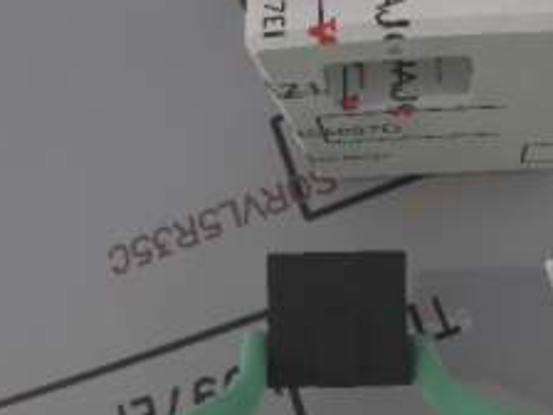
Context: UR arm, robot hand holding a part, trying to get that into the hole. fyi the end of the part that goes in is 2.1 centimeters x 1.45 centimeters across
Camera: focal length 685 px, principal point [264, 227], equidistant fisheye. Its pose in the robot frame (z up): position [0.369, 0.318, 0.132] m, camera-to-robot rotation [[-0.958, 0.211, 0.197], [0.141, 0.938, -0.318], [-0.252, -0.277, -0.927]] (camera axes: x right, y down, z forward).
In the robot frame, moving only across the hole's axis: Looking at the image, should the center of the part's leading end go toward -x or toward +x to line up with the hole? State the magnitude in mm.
-x, 11.4 mm

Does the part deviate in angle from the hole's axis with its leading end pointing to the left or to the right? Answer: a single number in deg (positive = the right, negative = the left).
-1

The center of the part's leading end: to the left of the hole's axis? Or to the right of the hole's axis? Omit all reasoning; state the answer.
Left

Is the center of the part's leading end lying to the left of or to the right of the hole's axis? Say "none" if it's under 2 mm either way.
Left

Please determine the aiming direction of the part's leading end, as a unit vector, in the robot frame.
[-0.18, -0.97, 0.18]

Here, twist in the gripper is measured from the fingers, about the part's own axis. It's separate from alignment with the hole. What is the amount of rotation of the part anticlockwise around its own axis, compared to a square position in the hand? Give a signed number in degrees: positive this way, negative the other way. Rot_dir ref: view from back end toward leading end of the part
+7

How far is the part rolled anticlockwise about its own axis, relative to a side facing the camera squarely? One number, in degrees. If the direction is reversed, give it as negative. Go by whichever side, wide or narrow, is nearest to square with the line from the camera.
+1

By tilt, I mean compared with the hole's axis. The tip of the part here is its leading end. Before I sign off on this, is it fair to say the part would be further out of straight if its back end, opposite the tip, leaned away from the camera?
Yes

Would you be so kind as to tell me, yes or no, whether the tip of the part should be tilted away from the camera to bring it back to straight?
Yes

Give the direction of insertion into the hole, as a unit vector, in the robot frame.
[-0.18, -0.98, 0.00]

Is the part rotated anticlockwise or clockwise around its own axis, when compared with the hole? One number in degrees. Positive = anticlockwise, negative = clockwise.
-7

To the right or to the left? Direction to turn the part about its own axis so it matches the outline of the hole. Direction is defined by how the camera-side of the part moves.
Left

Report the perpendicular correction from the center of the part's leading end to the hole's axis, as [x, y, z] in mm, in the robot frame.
[-11.4, 2.1, 14.0]

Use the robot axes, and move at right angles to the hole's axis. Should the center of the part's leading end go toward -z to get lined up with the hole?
No

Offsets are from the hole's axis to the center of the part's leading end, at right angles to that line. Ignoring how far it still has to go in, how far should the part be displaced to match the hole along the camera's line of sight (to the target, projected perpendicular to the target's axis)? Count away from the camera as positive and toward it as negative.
-15.1 mm

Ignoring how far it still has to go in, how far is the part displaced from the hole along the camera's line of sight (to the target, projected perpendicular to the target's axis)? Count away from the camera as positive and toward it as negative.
+15.1 mm
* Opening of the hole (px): [399, 84]
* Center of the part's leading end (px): [336, 254]
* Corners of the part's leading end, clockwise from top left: [265, 253], [406, 249], [399, 256], [276, 258]
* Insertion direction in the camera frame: [0.04, -0.96, 0.28]
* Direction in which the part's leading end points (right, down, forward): [-0.01, -0.99, 0.11]
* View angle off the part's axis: 86 degrees
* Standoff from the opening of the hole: 22.0 mm
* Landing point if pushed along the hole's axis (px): [337, 127]
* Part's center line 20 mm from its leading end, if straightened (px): [334, 381]
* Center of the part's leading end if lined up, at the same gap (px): [405, 227]
